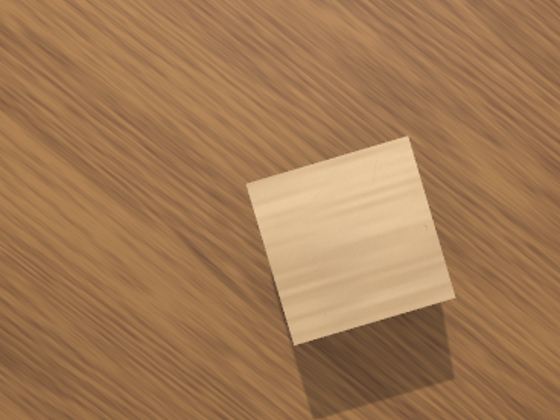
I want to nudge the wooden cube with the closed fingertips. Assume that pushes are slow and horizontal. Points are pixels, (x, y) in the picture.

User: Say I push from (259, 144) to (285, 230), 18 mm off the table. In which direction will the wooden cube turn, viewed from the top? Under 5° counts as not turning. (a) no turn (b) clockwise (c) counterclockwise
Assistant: c
